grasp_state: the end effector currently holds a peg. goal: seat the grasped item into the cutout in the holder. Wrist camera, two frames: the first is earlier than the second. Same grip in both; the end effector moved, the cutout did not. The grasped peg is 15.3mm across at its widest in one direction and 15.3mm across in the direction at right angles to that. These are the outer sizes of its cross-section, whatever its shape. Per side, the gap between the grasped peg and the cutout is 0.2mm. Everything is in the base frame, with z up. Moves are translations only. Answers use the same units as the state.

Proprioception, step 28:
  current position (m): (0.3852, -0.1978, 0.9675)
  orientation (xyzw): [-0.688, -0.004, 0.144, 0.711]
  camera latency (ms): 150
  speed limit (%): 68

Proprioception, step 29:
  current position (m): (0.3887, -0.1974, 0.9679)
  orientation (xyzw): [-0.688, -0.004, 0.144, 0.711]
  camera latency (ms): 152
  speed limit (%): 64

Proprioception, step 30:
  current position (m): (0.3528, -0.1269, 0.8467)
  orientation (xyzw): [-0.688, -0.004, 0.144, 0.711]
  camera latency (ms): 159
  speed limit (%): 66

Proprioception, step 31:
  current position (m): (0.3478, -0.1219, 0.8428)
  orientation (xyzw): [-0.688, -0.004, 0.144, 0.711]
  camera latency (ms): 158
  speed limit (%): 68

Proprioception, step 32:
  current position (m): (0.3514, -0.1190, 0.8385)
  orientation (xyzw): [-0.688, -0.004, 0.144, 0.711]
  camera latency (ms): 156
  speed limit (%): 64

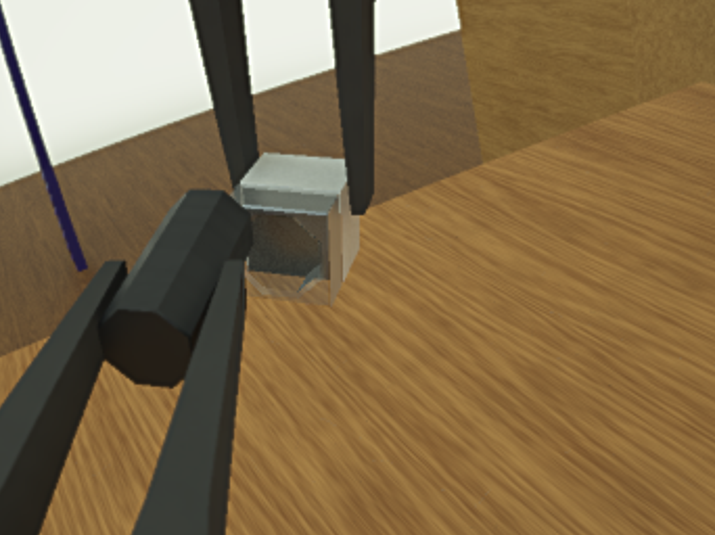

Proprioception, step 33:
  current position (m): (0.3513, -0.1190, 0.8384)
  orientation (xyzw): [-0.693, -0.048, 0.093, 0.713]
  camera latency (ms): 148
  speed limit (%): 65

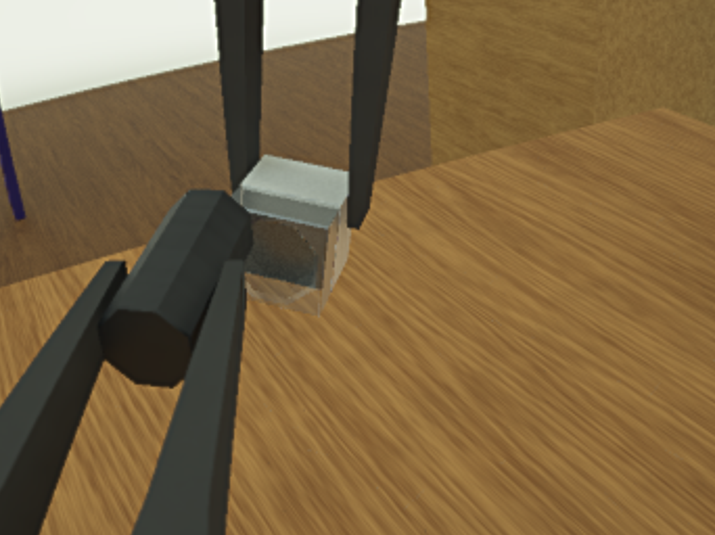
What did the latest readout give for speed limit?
65%

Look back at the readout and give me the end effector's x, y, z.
(0.3513, -0.1190, 0.8384)

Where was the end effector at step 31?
(0.3478, -0.1219, 0.8428)
